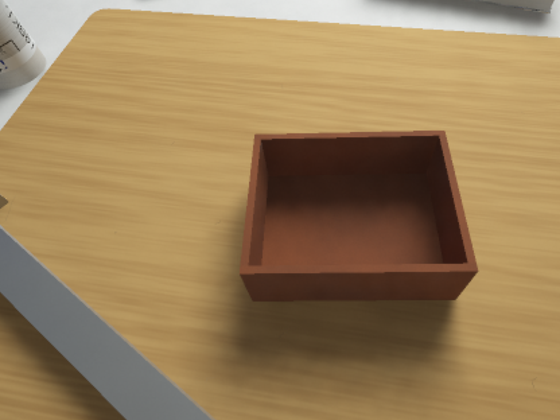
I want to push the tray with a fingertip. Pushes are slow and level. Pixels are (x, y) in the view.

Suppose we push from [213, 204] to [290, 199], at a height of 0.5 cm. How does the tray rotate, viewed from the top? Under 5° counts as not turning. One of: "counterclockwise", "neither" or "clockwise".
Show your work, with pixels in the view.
In the view, it goes mostly right.
The center of mass is at [350, 218]. Projected to the push's height, it's at [350, 226].
The push's line passes above the center of mass.
Pushing right, above the center of mass, turns it clockwise.
Answer: clockwise
